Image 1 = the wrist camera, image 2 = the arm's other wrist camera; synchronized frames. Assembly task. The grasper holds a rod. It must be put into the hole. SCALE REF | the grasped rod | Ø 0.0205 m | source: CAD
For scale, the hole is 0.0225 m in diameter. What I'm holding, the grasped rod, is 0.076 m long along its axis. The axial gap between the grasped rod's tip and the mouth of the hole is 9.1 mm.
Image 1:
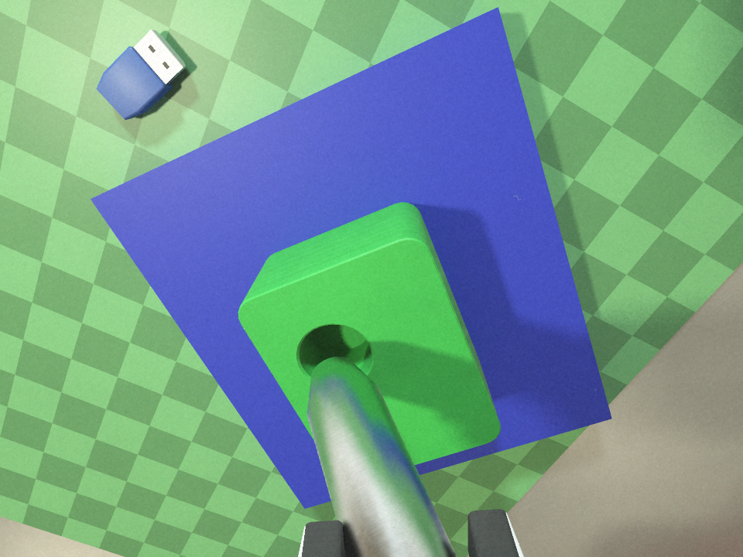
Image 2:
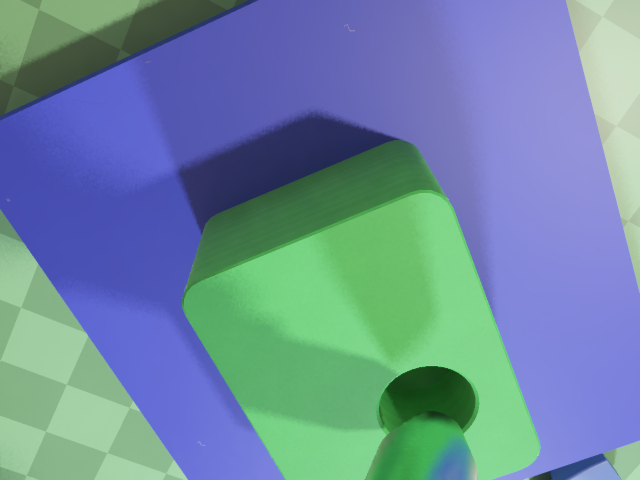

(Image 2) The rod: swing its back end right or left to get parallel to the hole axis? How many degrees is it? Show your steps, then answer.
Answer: Tip at [434, 437]
10 mm back along its center line: [427, 463]
If it were straight, that would be at [443, 471]
The difference has a component of 13.7 px left
At about 4.9 px/mm, that's 13.7 / 4.9 = 2.8 mm
Its back end leans asin(2.8 / 10) = 16° that way, so its tip points right
So: Right, 16°
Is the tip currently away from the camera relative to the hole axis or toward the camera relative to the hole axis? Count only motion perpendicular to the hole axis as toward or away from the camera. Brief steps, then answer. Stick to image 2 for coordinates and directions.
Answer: Image 2: tip at [434, 437], hole at [427, 408]
Image 1: tip at [332, 373], hole at [335, 357]
Let g be the gap along the axis, d the offset away from image 2's camera, and s the offset to the right in image 2
s ≈ -0.4 mm
In image 2 it looks 6.4 mm out along the axis: 0.65 g + 0.76 d = 6.4
In image 1 it looks 4.6 mm out along the axis: 0.57 g - 0.74 d + 0.35 s = 4.6
Solving: g = 9.1 mm, d = 0.6 mm
So: Away
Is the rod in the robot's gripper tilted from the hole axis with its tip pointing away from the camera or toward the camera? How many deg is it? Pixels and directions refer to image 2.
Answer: Away, 15°
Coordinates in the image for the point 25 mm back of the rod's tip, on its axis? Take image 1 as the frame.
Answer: [359, 444]
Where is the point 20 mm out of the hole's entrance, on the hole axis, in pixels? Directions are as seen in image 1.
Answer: [328, 400]
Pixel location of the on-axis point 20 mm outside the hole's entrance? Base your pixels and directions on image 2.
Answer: [445, 472]
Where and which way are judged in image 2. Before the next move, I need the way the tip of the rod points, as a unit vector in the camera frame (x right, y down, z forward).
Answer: [0.31, -0.24, 0.92]
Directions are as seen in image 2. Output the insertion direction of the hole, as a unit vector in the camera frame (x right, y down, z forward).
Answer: [-0.04, -0.42, 0.91]
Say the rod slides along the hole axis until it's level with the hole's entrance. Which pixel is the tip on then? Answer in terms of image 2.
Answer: [426, 410]
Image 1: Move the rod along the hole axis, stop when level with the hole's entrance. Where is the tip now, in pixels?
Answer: [335, 355]
